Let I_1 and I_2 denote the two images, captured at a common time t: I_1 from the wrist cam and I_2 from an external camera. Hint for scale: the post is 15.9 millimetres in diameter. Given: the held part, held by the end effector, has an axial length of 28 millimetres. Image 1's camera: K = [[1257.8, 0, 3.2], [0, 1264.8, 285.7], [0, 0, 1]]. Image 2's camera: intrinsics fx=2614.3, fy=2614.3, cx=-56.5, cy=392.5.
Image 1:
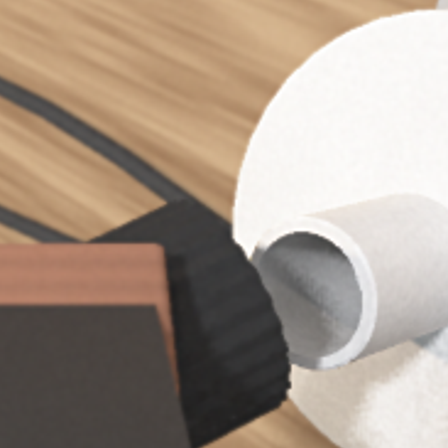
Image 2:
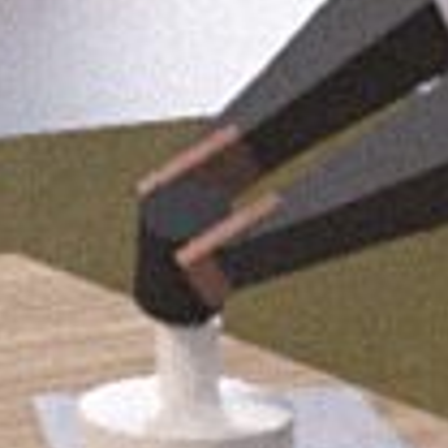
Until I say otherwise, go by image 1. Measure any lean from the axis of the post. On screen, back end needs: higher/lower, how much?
Higher, 9°

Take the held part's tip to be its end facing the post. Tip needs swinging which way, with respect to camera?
Away from the camera.

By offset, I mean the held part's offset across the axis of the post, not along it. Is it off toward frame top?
Yes

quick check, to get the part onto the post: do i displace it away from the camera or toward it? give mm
toward the camera, 5 mm

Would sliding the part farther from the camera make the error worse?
Yes
